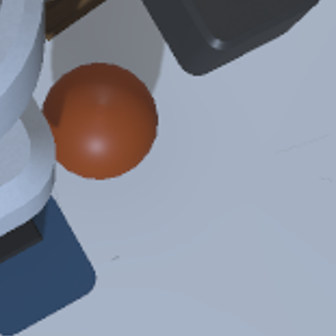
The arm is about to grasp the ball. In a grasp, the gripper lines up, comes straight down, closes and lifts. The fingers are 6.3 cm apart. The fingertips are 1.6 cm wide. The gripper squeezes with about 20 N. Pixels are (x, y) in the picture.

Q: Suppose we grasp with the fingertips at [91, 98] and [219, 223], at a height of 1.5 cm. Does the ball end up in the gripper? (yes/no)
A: no
